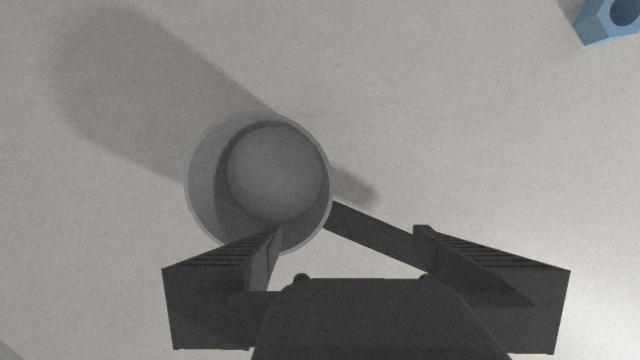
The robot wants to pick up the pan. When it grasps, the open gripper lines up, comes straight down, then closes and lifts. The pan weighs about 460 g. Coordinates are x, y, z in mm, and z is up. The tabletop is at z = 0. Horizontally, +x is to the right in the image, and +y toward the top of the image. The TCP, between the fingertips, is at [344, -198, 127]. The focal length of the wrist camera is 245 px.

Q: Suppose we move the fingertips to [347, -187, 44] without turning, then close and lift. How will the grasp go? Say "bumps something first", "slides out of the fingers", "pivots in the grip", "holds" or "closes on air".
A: holds
